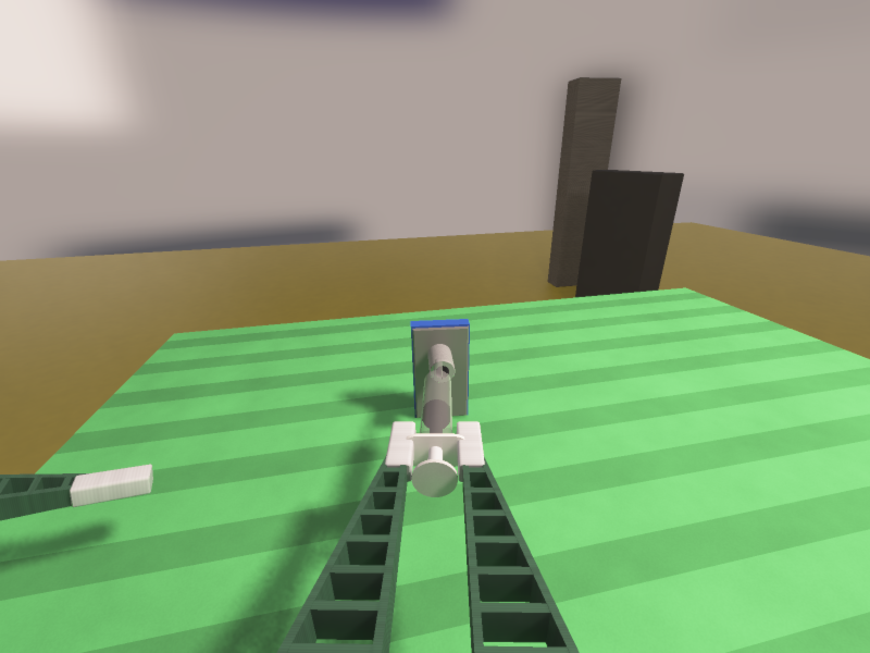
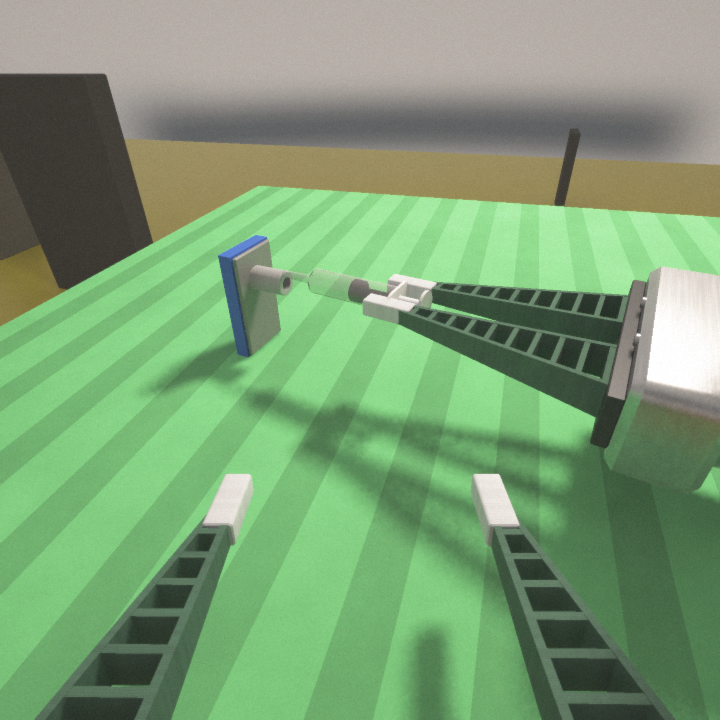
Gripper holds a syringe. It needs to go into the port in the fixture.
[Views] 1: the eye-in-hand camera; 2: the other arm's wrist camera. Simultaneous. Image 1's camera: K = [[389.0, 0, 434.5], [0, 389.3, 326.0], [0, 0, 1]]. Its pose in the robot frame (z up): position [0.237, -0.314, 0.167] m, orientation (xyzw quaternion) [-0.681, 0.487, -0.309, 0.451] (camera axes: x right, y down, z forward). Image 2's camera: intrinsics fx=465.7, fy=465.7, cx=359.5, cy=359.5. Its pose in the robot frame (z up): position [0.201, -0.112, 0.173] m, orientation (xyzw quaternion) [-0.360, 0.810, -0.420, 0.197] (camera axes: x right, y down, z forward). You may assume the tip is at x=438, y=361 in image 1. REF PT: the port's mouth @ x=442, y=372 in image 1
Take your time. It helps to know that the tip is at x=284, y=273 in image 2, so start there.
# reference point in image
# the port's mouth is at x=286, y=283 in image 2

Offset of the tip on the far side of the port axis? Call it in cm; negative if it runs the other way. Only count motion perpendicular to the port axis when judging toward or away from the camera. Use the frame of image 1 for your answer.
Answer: -0.79

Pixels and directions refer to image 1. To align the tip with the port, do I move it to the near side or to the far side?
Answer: far side

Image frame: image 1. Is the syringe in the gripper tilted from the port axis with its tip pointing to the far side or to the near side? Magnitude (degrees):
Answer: far side, 1°

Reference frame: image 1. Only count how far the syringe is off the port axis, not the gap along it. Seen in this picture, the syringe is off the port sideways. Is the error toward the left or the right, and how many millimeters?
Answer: Toward the left, 1.4 mm

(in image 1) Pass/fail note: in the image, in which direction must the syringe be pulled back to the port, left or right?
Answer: Right

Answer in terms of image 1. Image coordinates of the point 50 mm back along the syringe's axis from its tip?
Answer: x=436, y=412

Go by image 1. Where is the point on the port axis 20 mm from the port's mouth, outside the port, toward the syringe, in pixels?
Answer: x=445, y=390

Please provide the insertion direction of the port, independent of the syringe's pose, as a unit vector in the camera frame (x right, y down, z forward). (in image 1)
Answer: [-0.06, -0.40, 0.91]

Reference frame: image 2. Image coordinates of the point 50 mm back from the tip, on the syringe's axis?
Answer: x=356, y=290

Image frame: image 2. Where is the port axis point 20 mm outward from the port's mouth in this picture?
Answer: x=315, y=289

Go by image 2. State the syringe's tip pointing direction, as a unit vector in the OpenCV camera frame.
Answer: [-0.86, -0.27, 0.42]

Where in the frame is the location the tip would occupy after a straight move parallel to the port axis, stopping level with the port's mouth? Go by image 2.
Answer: x=283, y=273

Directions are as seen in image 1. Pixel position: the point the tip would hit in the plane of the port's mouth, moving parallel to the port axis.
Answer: x=438, y=360

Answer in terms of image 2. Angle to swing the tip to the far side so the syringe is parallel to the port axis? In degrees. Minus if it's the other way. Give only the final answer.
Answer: -5

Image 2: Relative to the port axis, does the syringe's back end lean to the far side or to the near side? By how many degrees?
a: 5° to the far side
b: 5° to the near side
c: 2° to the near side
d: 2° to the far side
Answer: b

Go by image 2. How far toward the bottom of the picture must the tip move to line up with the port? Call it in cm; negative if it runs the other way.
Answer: 0.56

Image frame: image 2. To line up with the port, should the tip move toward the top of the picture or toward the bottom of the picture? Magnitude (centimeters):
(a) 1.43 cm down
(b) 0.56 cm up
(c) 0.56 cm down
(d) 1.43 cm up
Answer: c
